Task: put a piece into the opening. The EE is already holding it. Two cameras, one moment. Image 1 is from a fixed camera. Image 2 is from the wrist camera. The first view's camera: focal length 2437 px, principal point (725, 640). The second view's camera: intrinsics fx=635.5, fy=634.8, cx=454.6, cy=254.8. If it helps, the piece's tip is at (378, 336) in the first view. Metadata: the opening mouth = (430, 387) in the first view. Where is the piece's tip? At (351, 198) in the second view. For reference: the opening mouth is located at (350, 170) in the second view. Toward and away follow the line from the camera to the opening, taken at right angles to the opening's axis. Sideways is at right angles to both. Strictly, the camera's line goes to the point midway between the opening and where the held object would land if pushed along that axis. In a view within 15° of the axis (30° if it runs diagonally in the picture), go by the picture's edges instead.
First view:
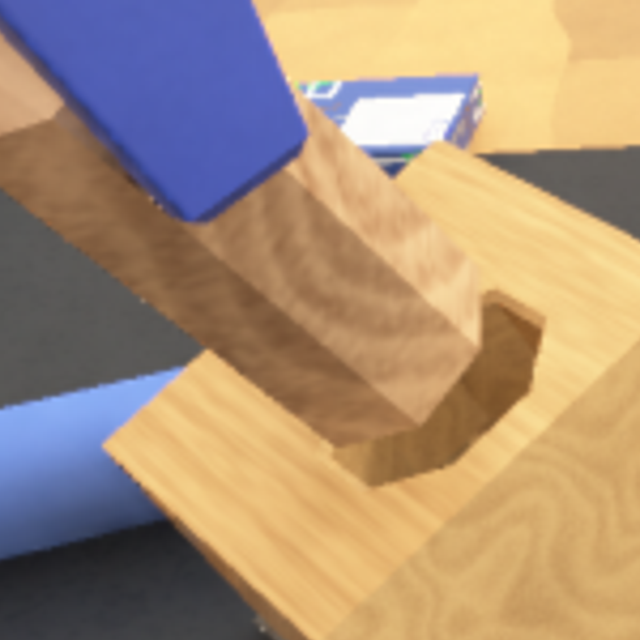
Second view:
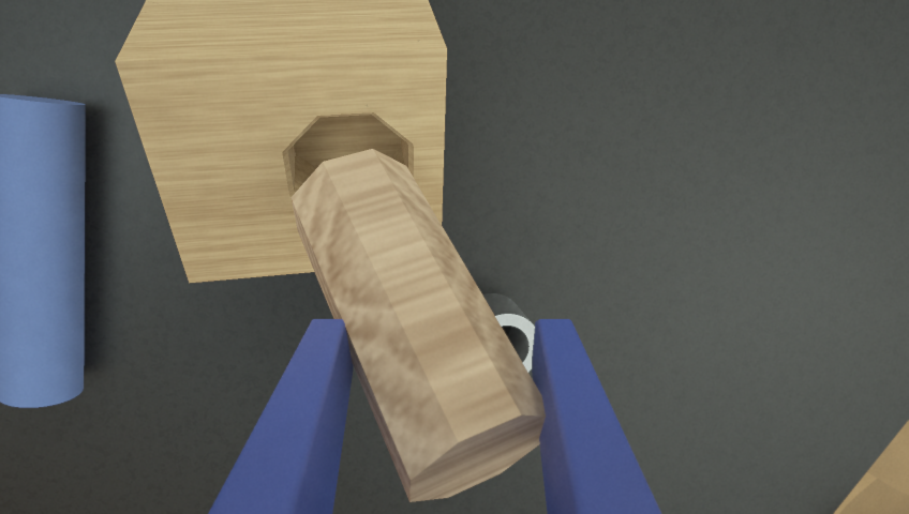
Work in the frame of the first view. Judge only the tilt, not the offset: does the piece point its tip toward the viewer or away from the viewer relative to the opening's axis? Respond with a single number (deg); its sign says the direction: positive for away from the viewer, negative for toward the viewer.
18
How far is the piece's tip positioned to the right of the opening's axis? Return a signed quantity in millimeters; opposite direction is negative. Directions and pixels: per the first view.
-1.0
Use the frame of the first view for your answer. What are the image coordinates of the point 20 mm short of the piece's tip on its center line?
(269, 241)
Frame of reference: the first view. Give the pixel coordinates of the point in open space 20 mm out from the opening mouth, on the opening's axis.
(324, 251)
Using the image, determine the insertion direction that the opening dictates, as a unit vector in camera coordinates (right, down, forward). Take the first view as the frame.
[0.45, 0.61, 0.65]
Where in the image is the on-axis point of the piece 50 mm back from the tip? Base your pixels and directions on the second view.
(458, 413)
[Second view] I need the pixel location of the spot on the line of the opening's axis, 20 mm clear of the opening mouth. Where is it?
(356, 230)
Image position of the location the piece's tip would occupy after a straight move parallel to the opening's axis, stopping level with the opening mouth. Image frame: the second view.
(349, 174)
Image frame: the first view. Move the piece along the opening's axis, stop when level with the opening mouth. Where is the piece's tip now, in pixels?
(423, 392)
